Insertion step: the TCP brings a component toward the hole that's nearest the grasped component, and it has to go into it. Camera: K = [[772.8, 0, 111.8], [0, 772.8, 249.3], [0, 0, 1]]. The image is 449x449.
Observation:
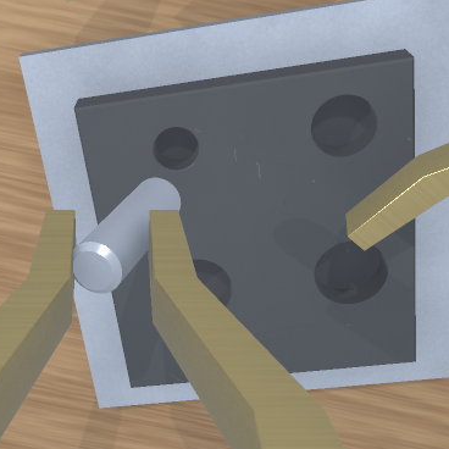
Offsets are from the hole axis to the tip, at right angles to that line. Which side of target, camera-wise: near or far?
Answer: Far.
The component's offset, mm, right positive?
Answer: -3.5 mm
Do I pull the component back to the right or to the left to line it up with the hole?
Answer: right
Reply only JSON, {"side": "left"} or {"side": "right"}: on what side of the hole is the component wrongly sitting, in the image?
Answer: {"side": "left"}
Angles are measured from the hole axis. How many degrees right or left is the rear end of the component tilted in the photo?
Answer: 18° left.
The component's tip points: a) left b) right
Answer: b
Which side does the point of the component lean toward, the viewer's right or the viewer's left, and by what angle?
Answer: The viewer's right, 18°
